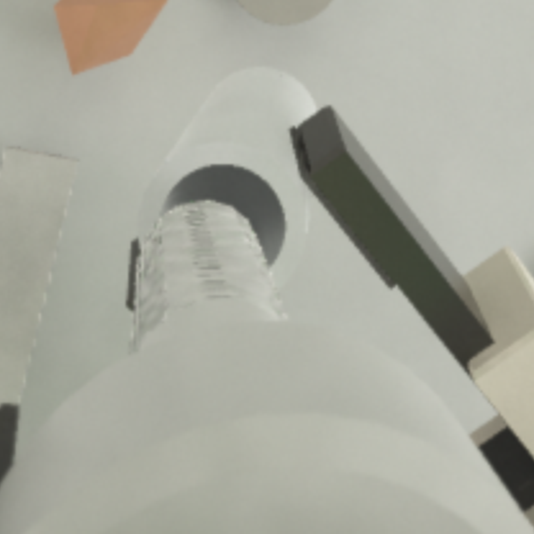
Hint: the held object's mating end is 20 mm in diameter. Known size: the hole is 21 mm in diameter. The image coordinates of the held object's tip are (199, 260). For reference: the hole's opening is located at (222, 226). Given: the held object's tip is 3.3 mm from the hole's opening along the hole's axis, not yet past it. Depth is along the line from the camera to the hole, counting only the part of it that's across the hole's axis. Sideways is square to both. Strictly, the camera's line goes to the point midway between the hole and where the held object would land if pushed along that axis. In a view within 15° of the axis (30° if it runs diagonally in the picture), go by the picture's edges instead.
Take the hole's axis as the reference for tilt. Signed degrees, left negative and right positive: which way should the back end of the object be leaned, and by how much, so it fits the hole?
-7°

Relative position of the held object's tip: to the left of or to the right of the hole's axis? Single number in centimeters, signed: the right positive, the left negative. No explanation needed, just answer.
-0.1

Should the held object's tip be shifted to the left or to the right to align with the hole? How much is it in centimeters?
Right, 0.1 cm

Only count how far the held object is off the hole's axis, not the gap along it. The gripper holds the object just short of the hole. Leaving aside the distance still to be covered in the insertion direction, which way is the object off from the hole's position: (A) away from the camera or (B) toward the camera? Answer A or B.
A

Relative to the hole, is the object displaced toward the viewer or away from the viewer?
Away from the viewer

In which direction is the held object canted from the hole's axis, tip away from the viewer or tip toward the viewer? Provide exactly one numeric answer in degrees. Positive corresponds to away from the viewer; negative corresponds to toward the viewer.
9
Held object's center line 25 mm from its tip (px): (205, 304)
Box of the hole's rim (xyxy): [159, 163, 285, 289]
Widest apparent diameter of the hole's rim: 127 px
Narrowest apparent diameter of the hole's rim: 124 px
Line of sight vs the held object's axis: 14°
